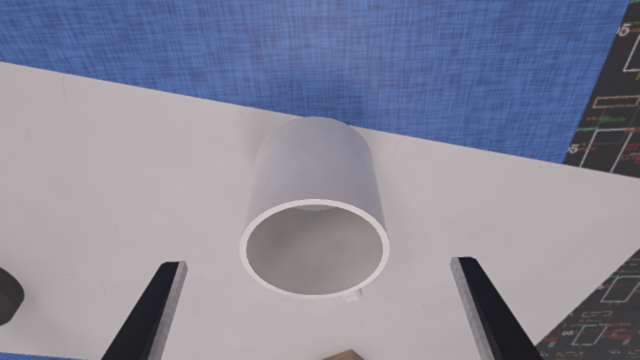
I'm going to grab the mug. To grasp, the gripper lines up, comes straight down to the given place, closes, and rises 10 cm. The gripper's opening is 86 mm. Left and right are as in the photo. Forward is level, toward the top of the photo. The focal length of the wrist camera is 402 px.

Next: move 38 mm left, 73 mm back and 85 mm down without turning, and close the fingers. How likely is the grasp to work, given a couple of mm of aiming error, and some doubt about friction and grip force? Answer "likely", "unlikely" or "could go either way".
likely

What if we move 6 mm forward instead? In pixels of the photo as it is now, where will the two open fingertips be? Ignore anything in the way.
[183, 253] and [454, 249]

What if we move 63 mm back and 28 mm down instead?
[229, 302] and [407, 299]
